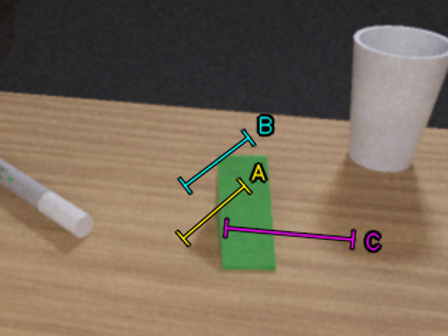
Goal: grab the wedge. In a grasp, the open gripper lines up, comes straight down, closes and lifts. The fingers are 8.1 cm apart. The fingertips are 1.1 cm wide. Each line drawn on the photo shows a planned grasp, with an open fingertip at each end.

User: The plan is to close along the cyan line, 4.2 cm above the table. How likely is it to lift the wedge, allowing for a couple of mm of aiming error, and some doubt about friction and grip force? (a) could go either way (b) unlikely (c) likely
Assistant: b
